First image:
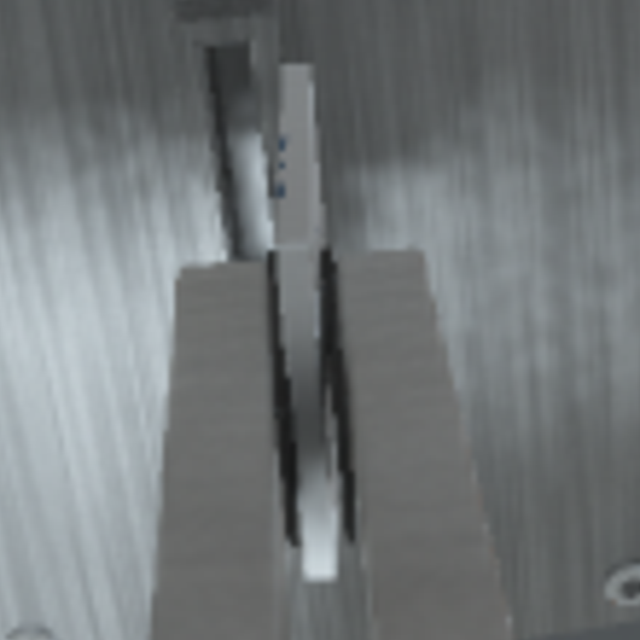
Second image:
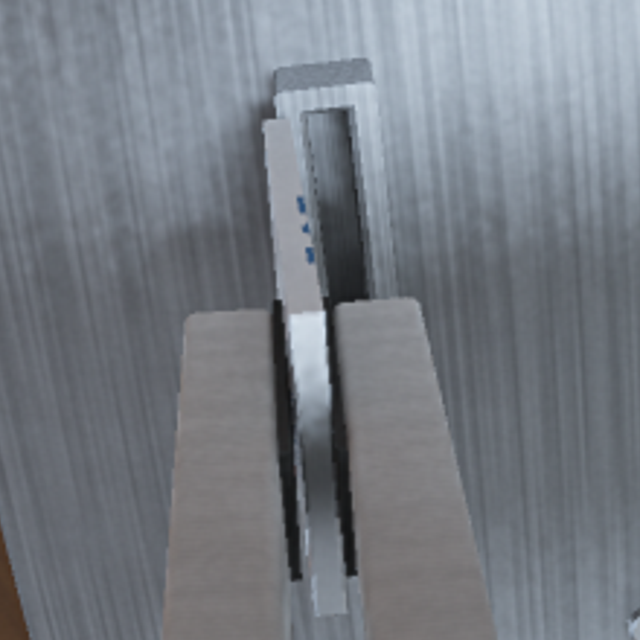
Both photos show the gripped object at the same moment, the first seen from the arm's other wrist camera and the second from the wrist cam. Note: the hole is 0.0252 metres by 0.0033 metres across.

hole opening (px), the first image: (247, 199)
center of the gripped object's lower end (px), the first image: (308, 208)
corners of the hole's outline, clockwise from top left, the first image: (204, 50), (248, 46), (287, 336), (246, 341)
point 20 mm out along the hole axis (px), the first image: (247, 324)
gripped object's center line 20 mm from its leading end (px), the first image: (308, 329)
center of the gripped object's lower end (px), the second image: (287, 253)
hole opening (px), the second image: (344, 256)
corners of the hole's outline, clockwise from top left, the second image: (306, 117), (348, 112), (379, 383), (340, 387)
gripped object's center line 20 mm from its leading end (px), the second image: (305, 379)
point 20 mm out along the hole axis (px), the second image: (361, 378)
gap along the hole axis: 0.4 mm
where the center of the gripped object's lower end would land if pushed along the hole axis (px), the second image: (286, 250)
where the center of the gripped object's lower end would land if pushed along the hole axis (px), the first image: (307, 205)
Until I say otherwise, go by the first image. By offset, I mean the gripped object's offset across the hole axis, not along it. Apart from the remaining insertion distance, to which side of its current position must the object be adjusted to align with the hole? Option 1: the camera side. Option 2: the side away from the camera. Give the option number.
1
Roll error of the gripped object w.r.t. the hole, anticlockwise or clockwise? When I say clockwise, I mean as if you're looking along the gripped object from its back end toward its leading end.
clockwise
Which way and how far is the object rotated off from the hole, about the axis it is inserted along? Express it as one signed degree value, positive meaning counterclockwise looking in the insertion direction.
-2°
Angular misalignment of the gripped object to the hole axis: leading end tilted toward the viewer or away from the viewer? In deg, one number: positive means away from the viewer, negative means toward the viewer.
1
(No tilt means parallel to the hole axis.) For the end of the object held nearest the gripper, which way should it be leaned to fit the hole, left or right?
right
